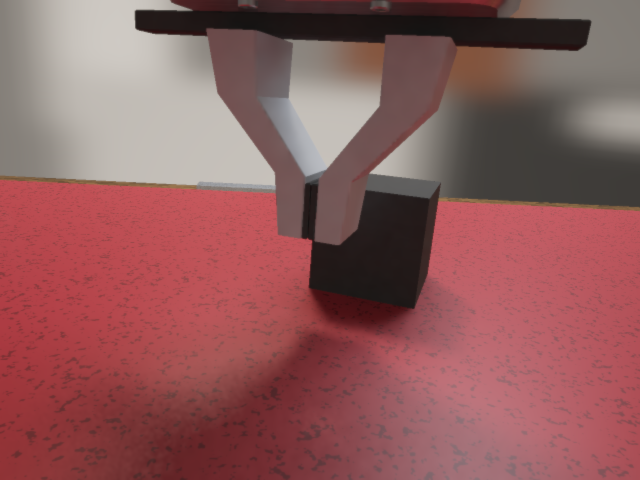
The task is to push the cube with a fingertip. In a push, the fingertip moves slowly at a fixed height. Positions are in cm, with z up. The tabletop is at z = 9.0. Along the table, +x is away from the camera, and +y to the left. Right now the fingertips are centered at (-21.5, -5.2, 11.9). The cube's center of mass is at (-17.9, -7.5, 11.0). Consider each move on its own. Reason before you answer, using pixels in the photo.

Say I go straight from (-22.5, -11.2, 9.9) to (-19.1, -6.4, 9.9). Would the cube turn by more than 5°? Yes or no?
Center of mass: (377, 233)
Path: (507, 317) to (348, 268)
Looking along the push, its line passes 1.6 cm left of the center of mass.
Pushing on the left turns it clockwise.
Answer: Yes

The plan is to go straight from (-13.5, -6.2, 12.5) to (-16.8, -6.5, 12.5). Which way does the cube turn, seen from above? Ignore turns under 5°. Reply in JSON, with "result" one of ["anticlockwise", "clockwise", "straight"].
Center of mass: (377, 233)
Path: (340, 176) to (352, 189)
Looking along the push, its line passes 0.9 cm right of the center of mass.
Pushing on the right turns it counterclockwise.
Answer: {"result": "anticlockwise"}
